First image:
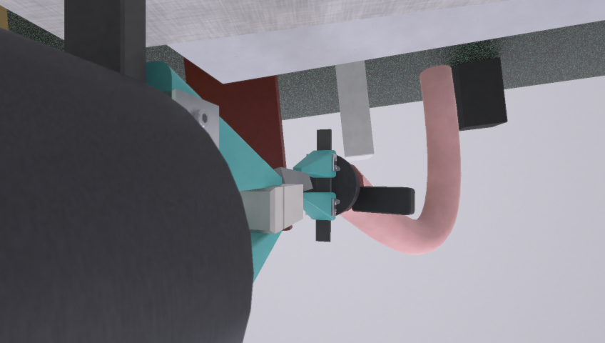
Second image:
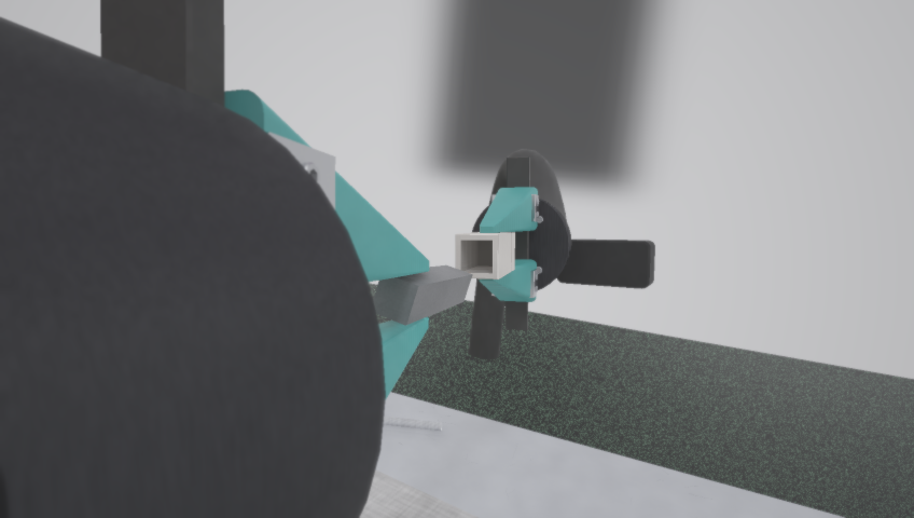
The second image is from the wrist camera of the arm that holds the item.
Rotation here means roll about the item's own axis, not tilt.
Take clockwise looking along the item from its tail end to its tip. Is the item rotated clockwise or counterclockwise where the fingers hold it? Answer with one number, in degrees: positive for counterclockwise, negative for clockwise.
-17
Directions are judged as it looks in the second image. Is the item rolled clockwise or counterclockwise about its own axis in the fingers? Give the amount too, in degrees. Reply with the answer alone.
clockwise, 17°
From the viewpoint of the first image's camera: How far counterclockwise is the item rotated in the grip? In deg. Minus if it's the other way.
17
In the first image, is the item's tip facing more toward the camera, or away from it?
toward
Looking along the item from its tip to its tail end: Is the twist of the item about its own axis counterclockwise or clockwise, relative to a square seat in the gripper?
counterclockwise
